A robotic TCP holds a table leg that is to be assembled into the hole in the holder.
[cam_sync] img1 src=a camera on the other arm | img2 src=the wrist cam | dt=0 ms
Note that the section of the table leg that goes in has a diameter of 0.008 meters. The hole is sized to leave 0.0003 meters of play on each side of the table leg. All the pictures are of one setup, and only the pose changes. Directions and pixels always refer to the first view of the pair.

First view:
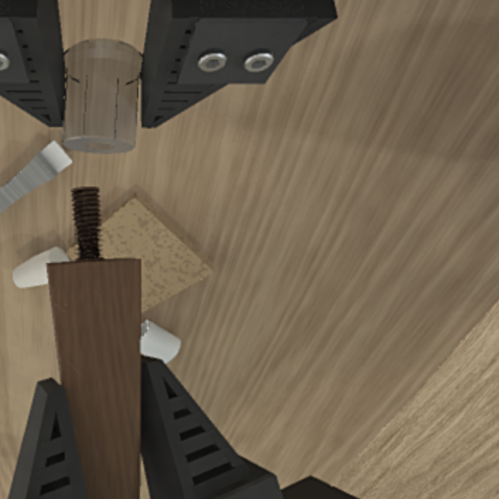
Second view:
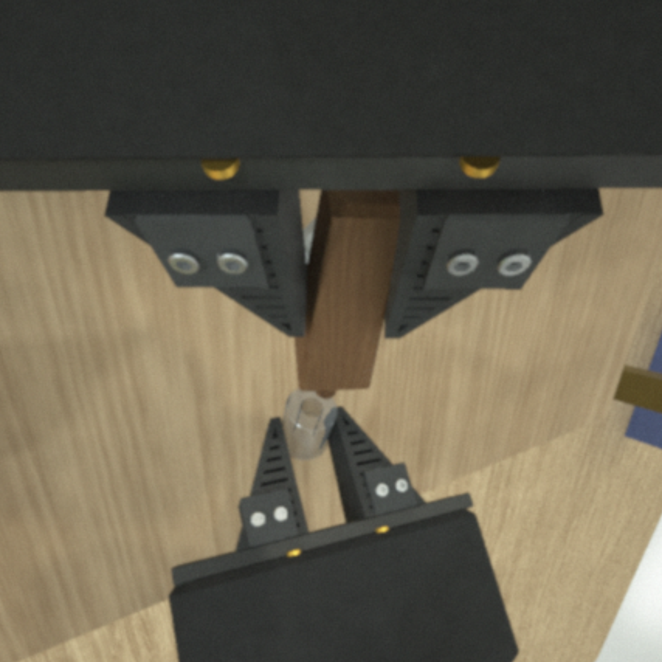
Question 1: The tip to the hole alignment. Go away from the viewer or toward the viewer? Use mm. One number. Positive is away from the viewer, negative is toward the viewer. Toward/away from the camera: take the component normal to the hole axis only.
0.2

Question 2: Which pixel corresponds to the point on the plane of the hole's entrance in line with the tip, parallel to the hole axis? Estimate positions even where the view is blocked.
[87, 145]

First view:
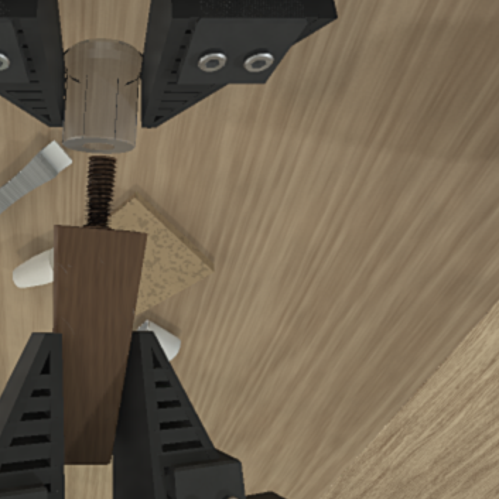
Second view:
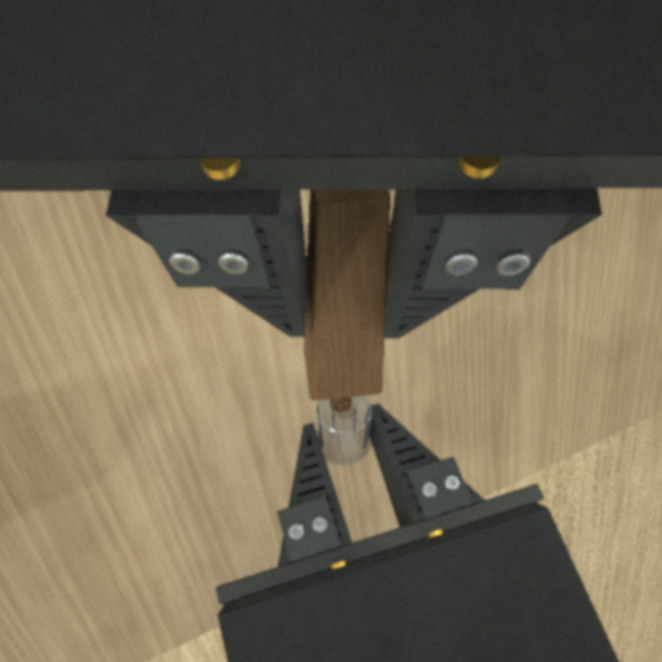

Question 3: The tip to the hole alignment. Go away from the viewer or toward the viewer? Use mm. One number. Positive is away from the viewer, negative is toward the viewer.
-0.4

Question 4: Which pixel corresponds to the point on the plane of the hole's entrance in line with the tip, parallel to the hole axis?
[103, 147]
